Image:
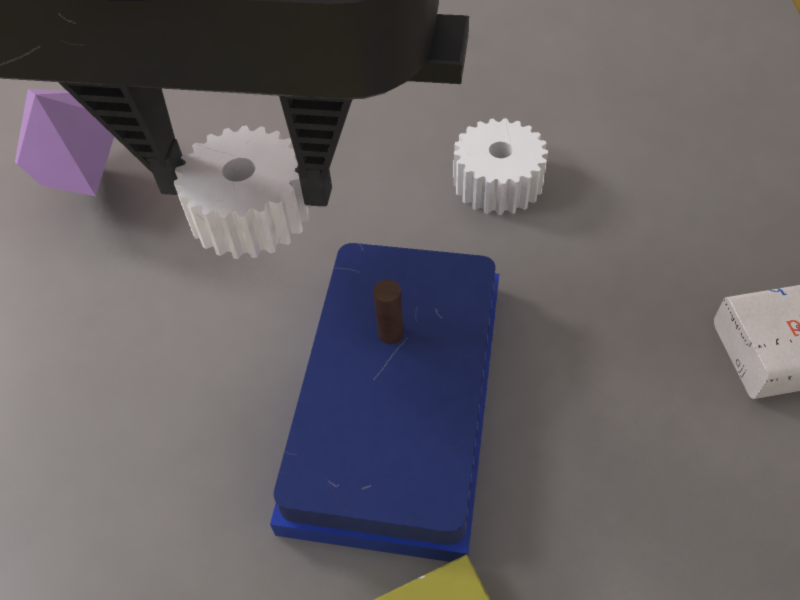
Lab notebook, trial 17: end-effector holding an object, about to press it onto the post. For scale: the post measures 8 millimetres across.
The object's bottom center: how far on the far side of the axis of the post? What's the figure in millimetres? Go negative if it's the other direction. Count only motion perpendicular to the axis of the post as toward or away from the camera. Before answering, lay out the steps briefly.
Bottom at (250, 211), post at (386, 290)
Gap along the axis ≈ 14.5 mm
Pushed straight on, it lands at (259, 243)
Its miss has a component of 69.3 px away from the camera
Scale that way ≈ 2.62 px/mm
Offset = 69.3 / 2.62 = 26.5 mm
Final answer: 26.5

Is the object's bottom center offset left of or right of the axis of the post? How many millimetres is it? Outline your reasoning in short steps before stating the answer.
Bottom at (250, 211), post at (386, 290)
Gap along the axis ≈ 14.5 mm
Pushed straight on, it lands at (259, 243)
Its miss has a component of 115.7 px left
Scale that way ≈ 3.38 px/mm
Offset = 115.7 / 3.38 = 34.2 mm
Final answer: Left, 34.2 mm

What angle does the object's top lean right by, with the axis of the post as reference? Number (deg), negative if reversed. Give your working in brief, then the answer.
Bottom at (250, 211)
10 mm back along its center line: (243, 187)
If it were straight, that would be at (243, 187)
The difference has a component of 0.0 px right
At about 3.62 px/mm, that's 0.0 / 3.62 = 0.0 mm
Its top leans asin(0.0 / 10) = 0° that way
Final answer: 0

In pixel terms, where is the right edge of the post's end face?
(400, 287)

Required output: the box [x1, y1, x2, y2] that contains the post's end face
[373, 279, 400, 301]

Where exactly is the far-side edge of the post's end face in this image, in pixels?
(384, 279)

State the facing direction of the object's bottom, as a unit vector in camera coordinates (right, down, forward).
[0.04, 0.59, 0.81]

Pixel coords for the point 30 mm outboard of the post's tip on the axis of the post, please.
(380, 220)

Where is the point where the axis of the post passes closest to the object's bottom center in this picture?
(384, 258)
